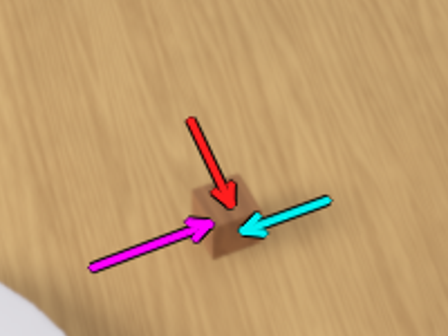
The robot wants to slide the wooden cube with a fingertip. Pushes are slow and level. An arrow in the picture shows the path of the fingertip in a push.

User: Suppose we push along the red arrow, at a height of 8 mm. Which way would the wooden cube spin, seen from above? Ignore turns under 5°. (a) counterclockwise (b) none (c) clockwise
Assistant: c
